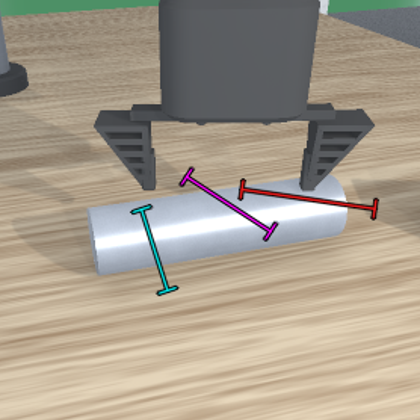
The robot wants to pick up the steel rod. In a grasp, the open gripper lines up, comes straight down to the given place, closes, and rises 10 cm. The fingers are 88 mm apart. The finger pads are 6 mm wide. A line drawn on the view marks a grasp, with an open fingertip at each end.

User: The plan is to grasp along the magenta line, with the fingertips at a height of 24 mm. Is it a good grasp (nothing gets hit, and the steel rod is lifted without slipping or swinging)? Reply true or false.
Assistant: false
